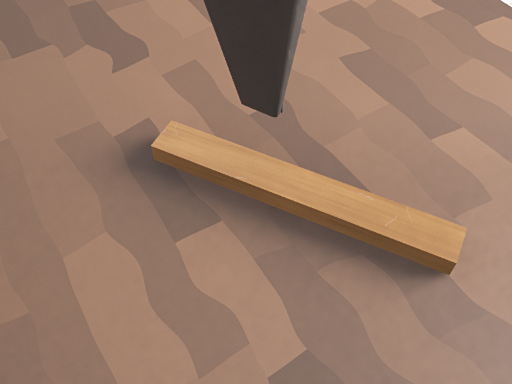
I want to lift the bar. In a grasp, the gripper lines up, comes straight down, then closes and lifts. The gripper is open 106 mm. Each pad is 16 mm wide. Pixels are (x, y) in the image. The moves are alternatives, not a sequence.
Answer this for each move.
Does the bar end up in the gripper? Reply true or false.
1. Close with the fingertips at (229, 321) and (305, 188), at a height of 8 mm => false
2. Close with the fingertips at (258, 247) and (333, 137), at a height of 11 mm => true
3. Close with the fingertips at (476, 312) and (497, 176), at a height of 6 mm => false
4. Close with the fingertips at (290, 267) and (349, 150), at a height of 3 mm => true
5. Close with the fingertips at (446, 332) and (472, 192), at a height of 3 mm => true
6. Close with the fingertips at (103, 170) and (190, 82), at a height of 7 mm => false
